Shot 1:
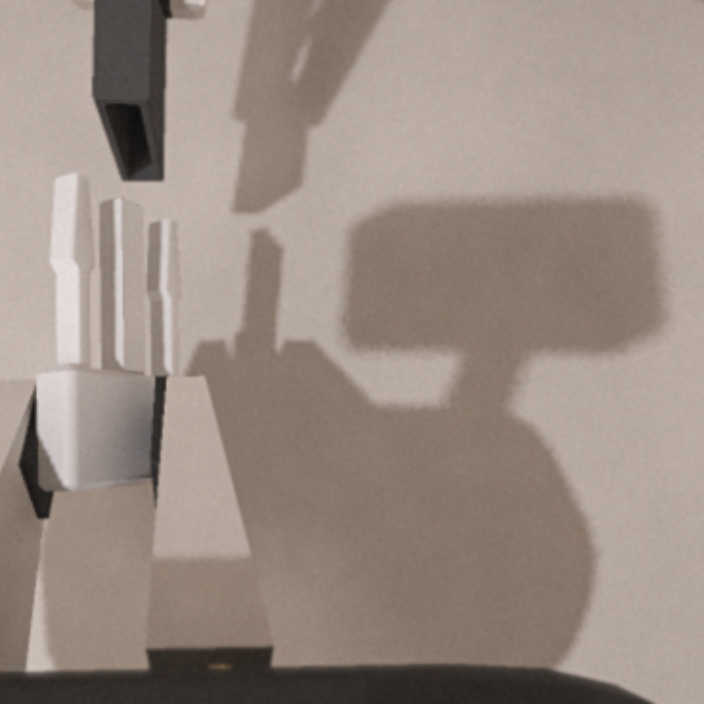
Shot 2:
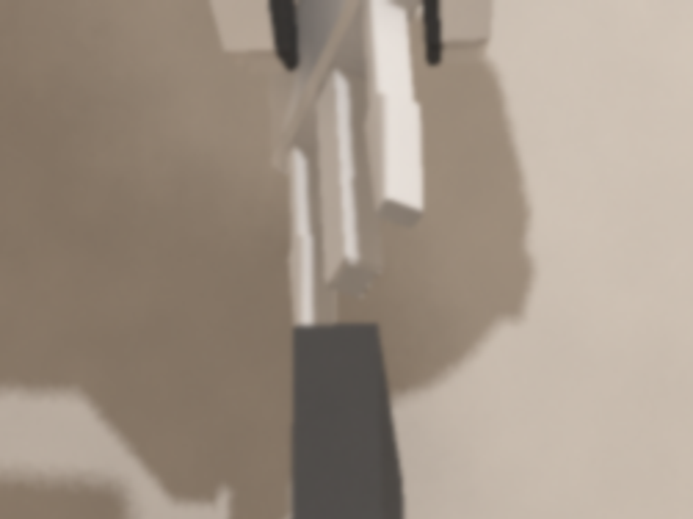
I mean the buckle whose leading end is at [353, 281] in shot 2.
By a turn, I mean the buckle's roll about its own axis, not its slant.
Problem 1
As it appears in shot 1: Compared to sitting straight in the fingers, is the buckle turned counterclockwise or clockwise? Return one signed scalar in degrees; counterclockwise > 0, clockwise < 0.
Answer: 31
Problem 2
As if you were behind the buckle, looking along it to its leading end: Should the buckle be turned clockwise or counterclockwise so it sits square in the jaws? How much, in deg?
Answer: clockwise, 31°
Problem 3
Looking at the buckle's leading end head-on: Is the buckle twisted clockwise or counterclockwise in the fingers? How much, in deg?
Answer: clockwise, 31°
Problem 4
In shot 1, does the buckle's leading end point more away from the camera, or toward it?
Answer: away
